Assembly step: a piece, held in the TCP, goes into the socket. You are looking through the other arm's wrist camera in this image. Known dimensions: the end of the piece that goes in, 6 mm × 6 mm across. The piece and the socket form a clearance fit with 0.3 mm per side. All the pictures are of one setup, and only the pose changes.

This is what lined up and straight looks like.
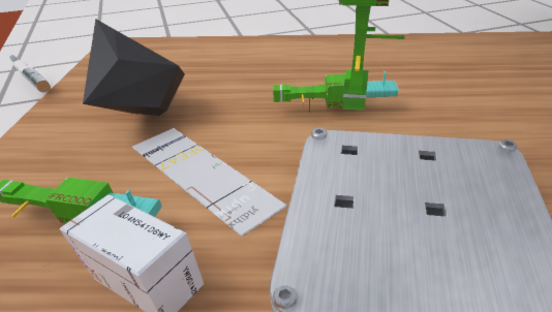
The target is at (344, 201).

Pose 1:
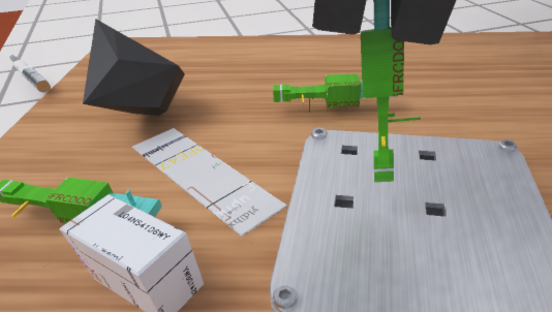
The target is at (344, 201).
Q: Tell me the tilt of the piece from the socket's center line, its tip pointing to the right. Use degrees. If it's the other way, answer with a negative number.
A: +10
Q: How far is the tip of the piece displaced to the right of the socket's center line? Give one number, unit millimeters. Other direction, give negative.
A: +12.0
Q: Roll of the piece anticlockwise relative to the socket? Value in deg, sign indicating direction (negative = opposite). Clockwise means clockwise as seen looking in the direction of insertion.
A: 0
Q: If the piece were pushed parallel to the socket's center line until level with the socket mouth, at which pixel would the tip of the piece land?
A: (378, 208)
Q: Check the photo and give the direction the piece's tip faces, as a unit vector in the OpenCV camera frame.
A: [0.13, 0.86, 0.50]

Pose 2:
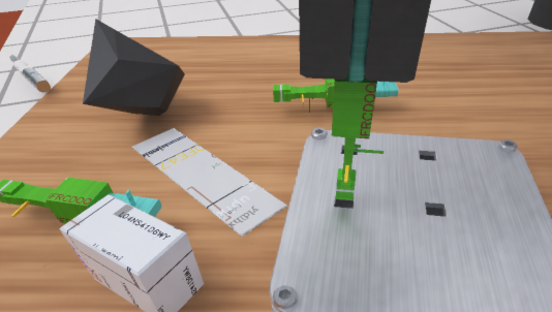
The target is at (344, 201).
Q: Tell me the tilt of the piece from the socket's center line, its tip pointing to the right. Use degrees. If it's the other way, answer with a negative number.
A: 0
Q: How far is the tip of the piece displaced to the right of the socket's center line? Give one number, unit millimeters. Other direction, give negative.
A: -0.1
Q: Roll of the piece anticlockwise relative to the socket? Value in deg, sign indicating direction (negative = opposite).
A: 0
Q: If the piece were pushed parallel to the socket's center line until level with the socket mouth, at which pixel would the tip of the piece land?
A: (344, 201)
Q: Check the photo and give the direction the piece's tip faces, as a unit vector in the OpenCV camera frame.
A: [0.02, 0.68, 0.73]

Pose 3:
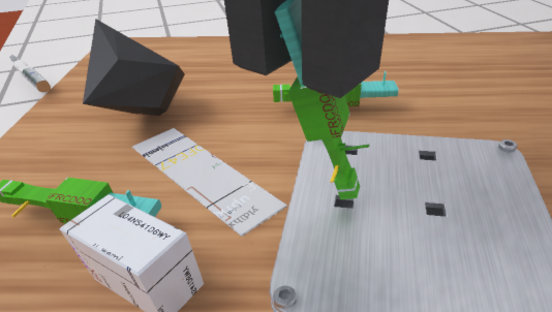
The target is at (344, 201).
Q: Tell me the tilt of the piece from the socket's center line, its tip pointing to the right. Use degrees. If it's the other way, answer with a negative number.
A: +19
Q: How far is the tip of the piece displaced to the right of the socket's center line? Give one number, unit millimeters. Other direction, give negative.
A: +1.8
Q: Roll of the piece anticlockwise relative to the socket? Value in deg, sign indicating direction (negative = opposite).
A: -8
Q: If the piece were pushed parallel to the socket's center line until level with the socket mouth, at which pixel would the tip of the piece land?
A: (349, 201)
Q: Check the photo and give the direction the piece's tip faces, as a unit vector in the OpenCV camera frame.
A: [0.34, 0.68, 0.65]

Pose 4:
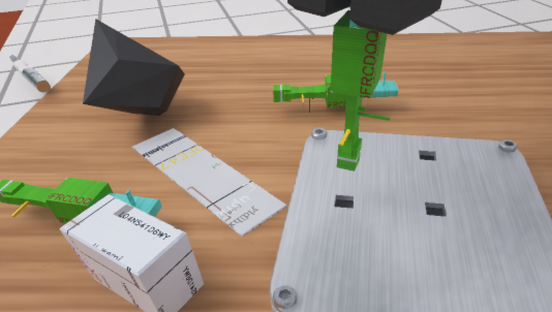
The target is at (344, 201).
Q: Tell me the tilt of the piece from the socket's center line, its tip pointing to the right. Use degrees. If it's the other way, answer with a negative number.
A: 0
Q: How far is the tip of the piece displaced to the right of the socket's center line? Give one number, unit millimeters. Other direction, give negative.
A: 0.0
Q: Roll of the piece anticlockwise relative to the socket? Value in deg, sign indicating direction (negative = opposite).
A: -13
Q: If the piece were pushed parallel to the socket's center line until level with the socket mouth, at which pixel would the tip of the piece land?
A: (344, 200)
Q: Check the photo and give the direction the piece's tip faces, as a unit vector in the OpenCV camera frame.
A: [0.02, 0.68, 0.73]

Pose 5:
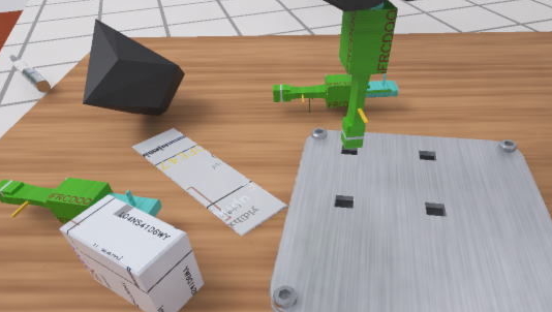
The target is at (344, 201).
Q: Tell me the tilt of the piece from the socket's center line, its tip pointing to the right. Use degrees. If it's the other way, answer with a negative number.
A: -2
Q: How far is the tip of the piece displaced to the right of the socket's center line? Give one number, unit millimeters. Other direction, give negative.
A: +0.4
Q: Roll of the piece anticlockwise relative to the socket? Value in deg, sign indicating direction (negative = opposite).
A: +18
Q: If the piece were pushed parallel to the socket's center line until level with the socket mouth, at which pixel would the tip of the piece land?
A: (347, 181)
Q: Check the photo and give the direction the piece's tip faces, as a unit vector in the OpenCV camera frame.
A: [-0.01, 0.68, 0.74]

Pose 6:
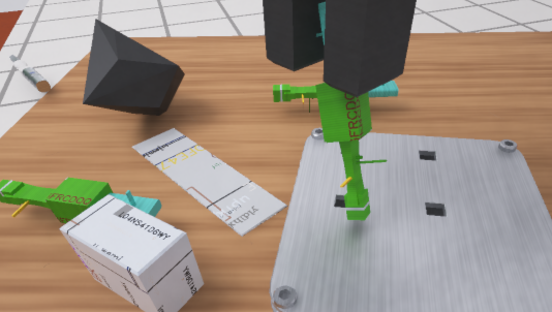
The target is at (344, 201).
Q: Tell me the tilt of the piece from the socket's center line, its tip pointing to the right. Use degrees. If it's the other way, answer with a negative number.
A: +13
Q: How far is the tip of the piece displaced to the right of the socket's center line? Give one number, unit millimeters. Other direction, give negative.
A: +5.6
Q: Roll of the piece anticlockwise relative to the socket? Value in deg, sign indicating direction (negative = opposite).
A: -15
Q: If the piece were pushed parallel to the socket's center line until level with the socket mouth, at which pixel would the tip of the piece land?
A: (358, 223)
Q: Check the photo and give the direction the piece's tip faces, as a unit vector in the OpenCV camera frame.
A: [0.19, 0.89, 0.41]
